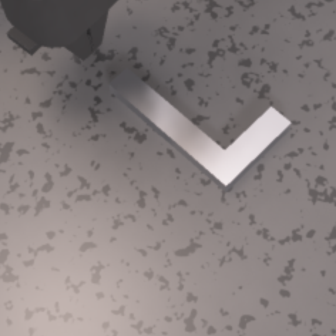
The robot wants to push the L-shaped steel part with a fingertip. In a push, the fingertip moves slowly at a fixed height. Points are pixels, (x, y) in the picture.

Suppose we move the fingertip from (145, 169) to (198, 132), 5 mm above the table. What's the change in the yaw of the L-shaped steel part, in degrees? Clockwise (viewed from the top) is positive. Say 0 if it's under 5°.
0
